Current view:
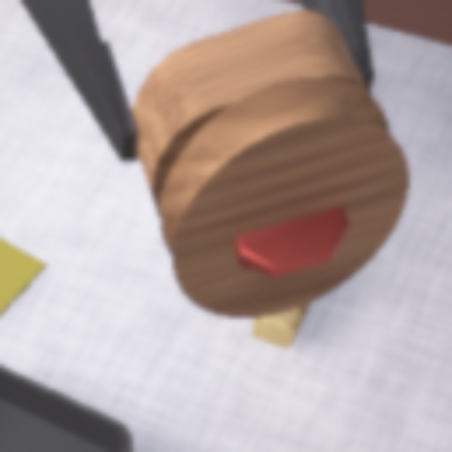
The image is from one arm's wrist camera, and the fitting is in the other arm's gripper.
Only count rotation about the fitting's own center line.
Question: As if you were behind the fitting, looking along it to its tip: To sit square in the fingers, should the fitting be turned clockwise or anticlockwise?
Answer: anticlockwise

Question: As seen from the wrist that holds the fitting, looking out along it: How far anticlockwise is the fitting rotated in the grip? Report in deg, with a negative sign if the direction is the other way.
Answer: -6
